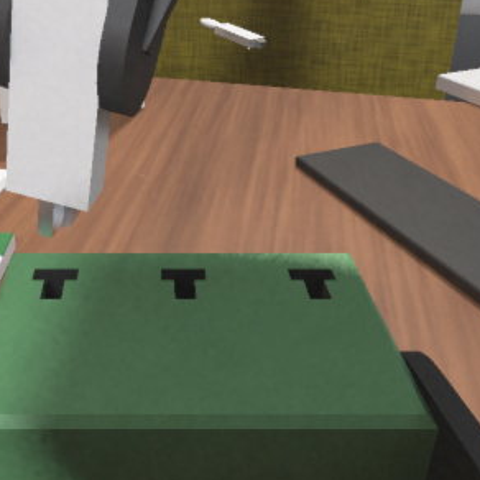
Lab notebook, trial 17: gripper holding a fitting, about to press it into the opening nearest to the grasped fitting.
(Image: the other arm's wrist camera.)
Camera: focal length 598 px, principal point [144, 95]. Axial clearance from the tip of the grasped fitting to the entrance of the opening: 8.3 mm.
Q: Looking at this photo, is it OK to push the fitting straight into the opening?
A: No. Swing the fitting's rear end 7 degrees left, pivoting on its tip. Roll it 15 degrees counterclockwise, as seen from its rear end. Shift the fitting 1 mm to the near side. Then guide it straight in.
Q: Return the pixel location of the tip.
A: [52, 228]
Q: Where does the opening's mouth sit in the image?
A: [53, 283]
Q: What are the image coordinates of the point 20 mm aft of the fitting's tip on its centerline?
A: [62, 94]
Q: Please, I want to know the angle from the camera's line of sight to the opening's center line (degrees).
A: 51 degrees
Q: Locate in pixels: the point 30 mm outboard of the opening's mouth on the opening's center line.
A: [39, 84]
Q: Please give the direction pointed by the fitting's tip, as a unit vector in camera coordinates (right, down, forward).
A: [-0.12, 0.92, 0.38]
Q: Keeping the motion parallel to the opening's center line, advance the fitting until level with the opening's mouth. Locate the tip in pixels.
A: [55, 277]
